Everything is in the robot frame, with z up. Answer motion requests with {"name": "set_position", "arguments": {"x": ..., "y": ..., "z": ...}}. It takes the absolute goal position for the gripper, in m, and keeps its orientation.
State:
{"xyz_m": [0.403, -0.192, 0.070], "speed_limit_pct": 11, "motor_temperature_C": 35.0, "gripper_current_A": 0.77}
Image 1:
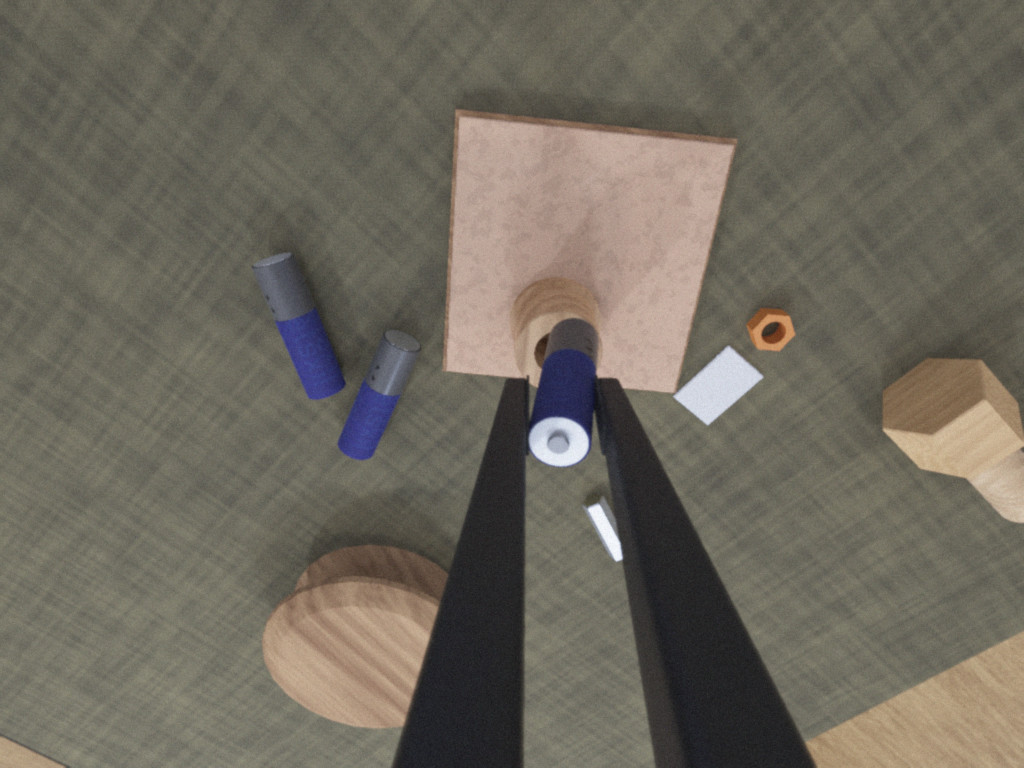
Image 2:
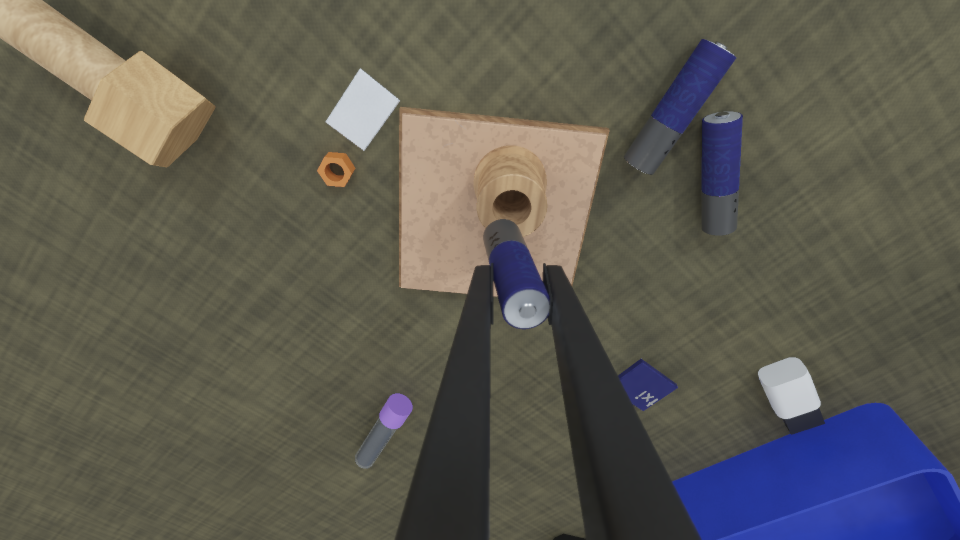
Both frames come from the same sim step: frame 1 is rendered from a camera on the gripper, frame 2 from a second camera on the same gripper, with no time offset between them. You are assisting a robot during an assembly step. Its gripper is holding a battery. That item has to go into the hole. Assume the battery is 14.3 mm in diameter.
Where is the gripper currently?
[0.403, -0.192, 0.070]
